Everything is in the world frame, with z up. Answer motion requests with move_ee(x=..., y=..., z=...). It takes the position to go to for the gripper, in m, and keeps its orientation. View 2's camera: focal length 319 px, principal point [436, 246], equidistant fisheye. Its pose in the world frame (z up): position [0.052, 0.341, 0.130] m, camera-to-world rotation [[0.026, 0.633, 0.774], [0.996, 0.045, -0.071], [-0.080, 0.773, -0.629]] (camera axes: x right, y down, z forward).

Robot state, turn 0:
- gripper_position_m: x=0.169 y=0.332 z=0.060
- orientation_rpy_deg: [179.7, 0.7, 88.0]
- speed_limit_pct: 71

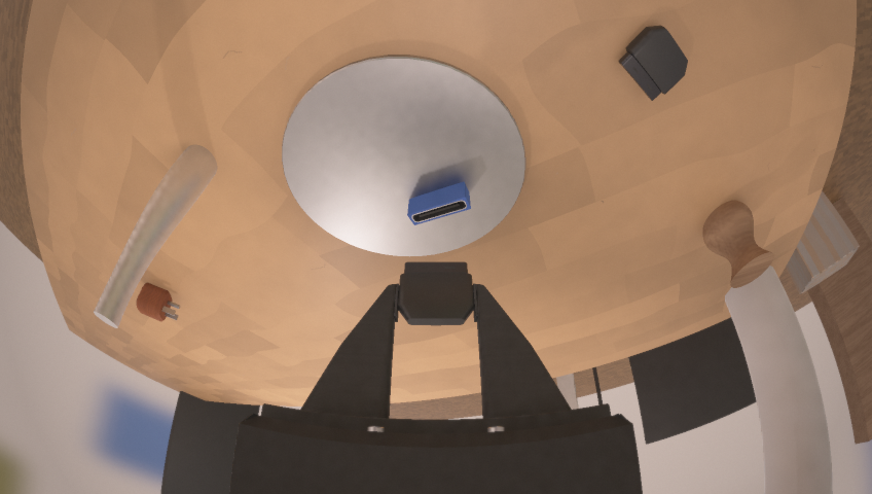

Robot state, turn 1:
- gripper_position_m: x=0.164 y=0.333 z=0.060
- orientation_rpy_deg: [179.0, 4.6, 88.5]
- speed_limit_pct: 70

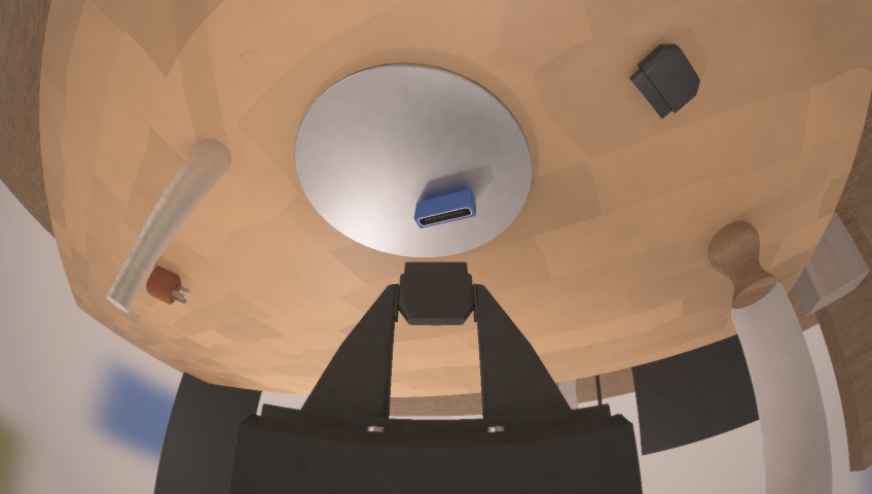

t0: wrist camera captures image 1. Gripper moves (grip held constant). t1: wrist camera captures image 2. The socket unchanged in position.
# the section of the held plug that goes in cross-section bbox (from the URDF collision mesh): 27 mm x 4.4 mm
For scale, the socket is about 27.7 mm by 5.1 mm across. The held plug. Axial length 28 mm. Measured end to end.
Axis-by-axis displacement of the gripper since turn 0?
x=-0.005 y=0.001 z=0.000
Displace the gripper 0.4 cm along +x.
move_ee(x=0.168, y=0.333, z=0.060)
